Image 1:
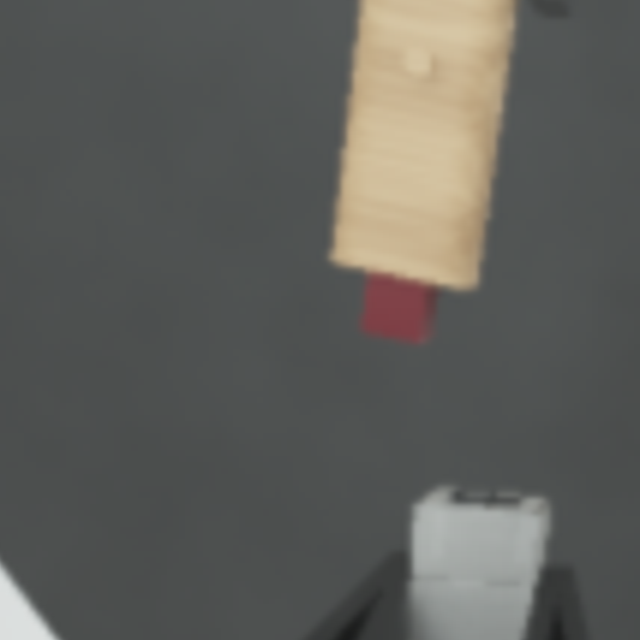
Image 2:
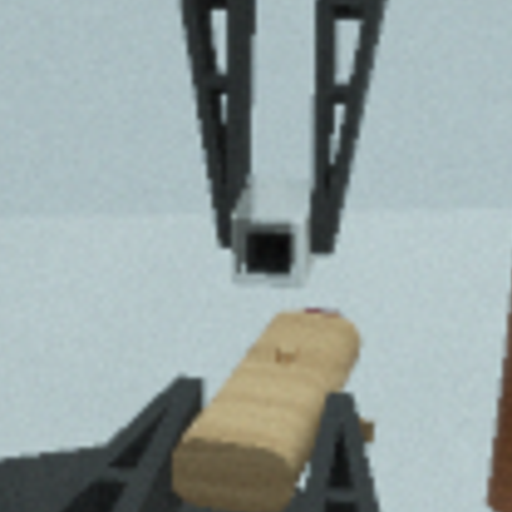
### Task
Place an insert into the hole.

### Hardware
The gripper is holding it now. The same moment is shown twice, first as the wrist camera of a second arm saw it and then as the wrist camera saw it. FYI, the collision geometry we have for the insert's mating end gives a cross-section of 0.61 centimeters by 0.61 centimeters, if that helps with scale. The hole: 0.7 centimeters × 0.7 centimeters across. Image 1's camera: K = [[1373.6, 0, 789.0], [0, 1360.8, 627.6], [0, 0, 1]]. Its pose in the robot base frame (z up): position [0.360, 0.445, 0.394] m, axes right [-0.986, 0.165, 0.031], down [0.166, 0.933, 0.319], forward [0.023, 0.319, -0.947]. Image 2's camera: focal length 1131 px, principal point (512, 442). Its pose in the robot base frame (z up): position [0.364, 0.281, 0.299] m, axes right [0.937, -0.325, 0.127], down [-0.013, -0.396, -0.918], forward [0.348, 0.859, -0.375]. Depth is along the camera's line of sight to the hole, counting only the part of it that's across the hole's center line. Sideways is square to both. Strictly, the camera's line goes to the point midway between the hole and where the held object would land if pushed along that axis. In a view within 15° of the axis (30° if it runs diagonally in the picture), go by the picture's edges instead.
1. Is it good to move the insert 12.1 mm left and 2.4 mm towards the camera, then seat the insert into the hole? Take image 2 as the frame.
Not yet. Swing the insert's back end 6 deg right and 2 deg away from the camera, pivoting on its tip. Twist it 3 deg counterclockwise, as seen from its back end. Then make that move, and guide it straight in.
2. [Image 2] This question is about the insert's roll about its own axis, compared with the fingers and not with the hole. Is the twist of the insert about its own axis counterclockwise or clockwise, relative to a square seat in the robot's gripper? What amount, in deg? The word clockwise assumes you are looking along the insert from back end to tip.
Hard to tell from this view: somewhere between 7 deg clockwise and 28 deg counterclockwise. I'd look again from closer, or from another side.
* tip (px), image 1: (397, 335)
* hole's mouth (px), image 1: (484, 500)
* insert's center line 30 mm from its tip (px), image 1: (435, 42)
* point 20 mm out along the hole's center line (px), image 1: (496, 309)
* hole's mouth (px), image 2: (268, 253)
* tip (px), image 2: (323, 327)
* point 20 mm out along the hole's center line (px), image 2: (250, 297)
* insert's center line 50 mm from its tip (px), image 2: (242, 459)
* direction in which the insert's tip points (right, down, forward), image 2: [0.04, -0.41, 0.91]
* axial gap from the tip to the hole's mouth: 16.1 mm
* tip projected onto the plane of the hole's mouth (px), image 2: (332, 290)
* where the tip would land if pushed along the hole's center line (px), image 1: (390, 484)
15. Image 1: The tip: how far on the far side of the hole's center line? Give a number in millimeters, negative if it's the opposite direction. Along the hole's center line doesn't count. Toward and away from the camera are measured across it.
7.5
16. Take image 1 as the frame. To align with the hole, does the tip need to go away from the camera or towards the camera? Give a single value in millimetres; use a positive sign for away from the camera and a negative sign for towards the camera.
-7.5
